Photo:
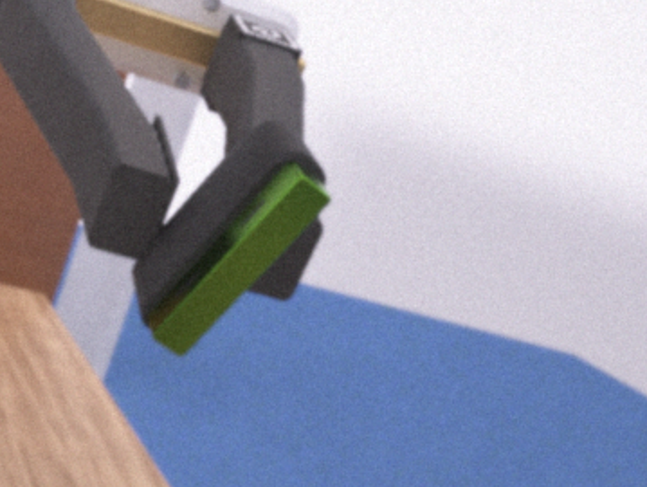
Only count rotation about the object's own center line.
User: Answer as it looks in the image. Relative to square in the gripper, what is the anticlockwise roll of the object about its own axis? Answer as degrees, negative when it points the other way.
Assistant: -20
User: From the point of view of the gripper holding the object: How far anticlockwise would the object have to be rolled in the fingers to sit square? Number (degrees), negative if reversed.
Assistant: -20
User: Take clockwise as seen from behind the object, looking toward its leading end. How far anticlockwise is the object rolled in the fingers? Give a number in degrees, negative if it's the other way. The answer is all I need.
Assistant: 20
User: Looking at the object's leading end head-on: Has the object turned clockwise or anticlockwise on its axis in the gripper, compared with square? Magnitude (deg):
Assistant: clockwise, 20°
